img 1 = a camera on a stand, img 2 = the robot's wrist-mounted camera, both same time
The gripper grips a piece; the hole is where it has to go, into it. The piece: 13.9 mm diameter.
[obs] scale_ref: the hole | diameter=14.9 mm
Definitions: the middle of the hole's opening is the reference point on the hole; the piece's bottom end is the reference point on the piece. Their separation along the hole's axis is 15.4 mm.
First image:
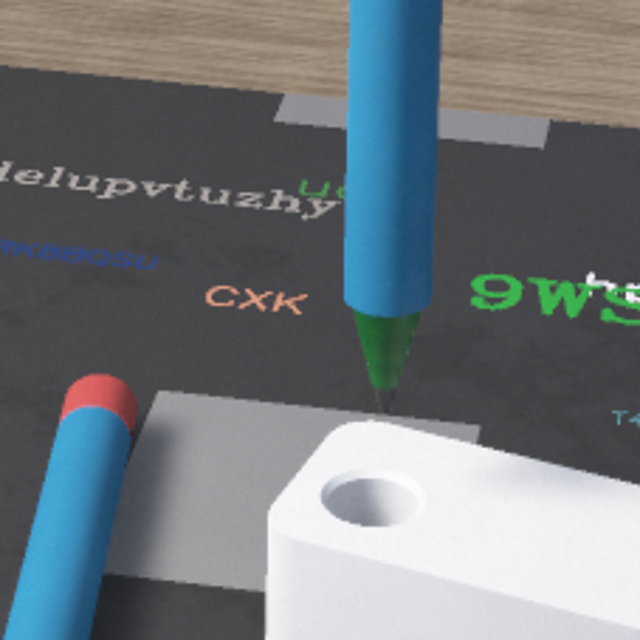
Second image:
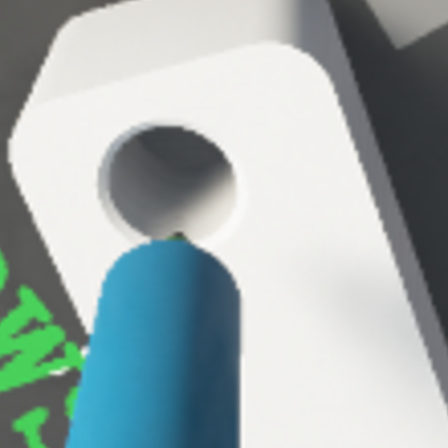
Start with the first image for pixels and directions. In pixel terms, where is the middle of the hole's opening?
[373, 497]
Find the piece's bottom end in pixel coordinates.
[384, 412]
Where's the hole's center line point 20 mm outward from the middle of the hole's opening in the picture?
[377, 390]
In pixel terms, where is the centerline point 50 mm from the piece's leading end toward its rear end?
[392, 124]
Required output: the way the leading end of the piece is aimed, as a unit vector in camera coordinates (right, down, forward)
[-0.03, 0.91, 0.42]
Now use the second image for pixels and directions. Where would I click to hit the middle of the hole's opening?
[172, 189]
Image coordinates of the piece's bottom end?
[179, 238]
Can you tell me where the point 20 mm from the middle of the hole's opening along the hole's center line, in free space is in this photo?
[161, 250]
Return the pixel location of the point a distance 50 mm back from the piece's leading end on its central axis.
[157, 424]
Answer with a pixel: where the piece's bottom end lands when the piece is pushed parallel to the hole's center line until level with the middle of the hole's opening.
[186, 191]
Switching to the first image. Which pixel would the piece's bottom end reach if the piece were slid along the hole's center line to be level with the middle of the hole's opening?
[380, 494]
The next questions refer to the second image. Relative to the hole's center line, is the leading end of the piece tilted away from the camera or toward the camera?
Away
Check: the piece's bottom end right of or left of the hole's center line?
Right
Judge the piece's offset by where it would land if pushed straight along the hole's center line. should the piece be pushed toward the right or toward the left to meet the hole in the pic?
toward the left
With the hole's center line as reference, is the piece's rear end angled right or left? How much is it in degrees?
Right, 1 degree
